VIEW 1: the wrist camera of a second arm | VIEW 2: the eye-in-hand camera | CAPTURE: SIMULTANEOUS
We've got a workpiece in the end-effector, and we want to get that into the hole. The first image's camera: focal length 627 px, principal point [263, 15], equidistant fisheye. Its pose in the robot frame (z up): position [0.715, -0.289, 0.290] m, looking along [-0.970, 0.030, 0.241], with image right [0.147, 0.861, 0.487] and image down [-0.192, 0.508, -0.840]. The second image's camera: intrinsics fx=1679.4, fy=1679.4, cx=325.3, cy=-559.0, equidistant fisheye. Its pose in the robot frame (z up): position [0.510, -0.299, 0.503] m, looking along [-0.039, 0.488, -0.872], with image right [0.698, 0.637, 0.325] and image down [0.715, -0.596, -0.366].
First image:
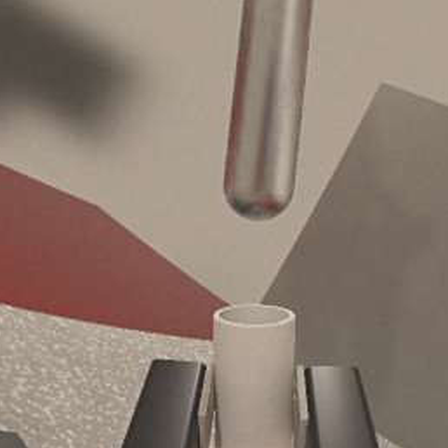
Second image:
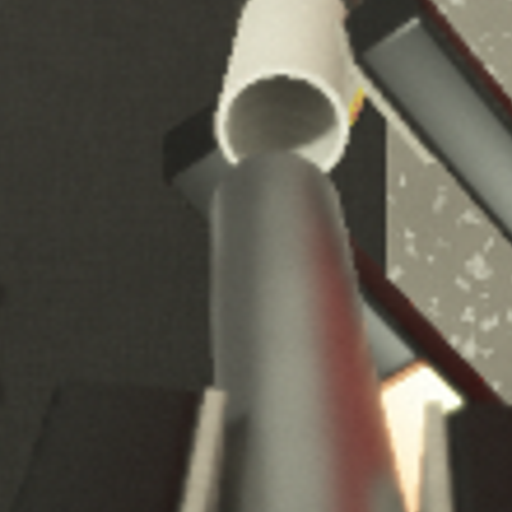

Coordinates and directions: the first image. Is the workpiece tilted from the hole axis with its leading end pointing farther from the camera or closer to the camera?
Farther
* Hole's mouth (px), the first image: [254, 314]
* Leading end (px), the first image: [255, 219]
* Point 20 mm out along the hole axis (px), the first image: [254, 234]
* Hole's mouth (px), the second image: [281, 127]
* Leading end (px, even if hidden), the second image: [273, 190]
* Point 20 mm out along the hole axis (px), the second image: [274, 181]
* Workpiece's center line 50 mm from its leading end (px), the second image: [292, 358]
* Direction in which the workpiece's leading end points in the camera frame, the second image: [-0.07, 0.07, 1.00]
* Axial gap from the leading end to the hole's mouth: 23.5 mm
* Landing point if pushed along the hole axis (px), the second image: [282, 127]
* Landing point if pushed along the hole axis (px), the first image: [254, 314]
